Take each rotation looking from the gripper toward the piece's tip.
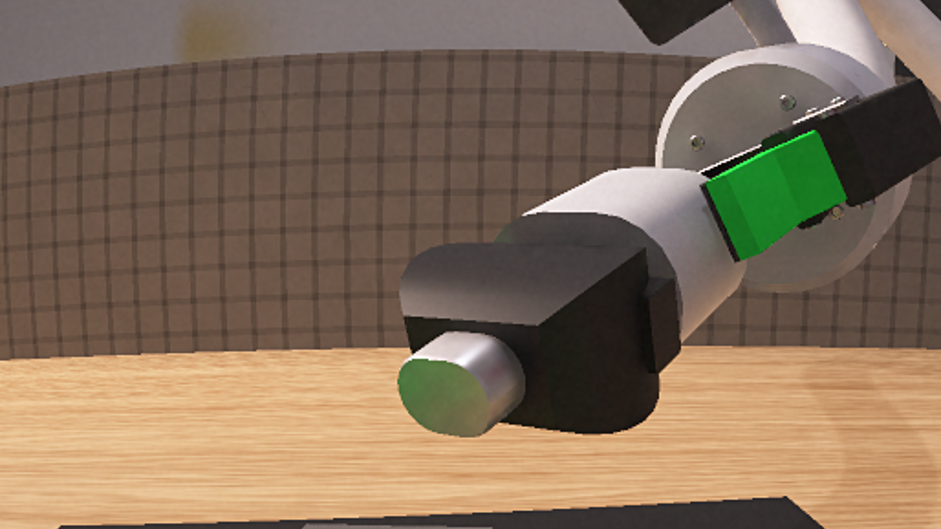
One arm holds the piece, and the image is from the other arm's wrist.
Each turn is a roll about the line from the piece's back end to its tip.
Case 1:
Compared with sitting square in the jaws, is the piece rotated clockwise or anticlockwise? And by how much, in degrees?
23.0° anticlockwise
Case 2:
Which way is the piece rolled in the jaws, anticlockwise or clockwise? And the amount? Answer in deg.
23.0° anticlockwise
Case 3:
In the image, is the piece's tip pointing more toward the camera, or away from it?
toward
